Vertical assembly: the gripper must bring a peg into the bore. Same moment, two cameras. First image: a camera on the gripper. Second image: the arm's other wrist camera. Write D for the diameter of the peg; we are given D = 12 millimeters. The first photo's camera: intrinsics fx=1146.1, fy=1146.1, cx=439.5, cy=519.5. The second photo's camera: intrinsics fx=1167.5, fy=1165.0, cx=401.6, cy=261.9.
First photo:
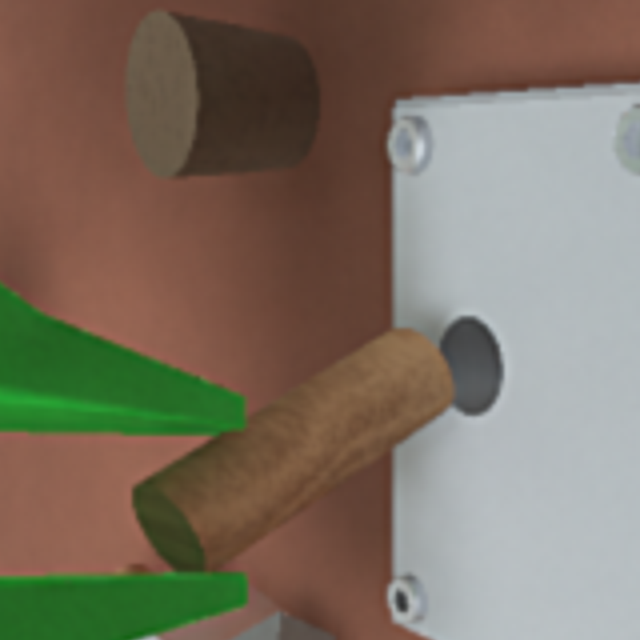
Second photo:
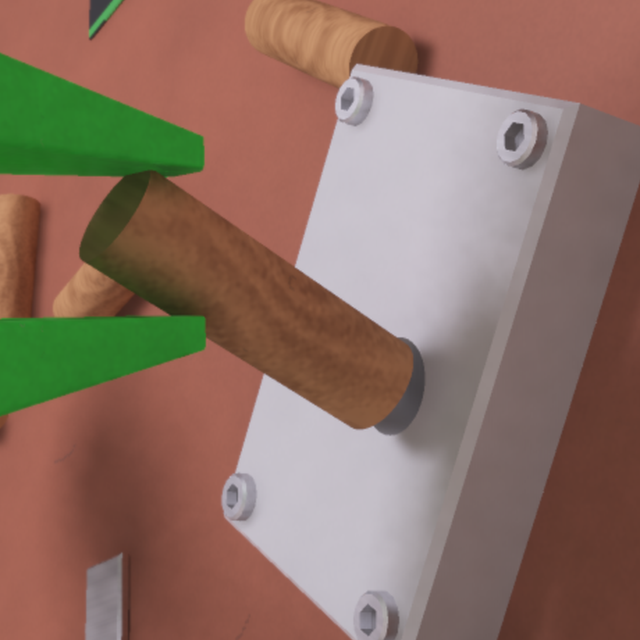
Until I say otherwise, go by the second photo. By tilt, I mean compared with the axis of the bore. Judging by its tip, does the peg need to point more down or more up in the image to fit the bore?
up
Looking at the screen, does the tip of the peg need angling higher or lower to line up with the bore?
Higher
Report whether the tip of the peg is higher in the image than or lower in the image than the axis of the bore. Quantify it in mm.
lower, 0.1 mm
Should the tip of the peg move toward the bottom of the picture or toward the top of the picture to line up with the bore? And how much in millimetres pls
up, 0.1 mm
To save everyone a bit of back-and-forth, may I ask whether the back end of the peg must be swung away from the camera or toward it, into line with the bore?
Toward
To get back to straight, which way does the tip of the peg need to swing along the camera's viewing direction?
Away from the camera
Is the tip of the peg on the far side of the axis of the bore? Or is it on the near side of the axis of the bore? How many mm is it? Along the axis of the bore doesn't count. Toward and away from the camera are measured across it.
near side, 3.8 mm
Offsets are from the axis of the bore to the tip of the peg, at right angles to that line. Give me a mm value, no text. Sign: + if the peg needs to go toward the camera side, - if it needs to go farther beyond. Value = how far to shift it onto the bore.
-3.8
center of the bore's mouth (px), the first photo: (469, 366)
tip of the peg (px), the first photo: (417, 372)
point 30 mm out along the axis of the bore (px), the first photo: (255, 391)
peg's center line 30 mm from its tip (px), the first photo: (229, 493)
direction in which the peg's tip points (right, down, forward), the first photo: [0.66, -0.51, 0.56]
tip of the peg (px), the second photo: (377, 384)
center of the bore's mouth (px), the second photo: (394, 386)
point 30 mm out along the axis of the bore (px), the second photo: (177, 352)
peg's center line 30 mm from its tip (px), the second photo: (177, 253)
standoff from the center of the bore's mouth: 5.3 mm
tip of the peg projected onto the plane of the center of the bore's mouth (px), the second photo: (412, 390)
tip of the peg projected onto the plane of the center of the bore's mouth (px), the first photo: (450, 368)
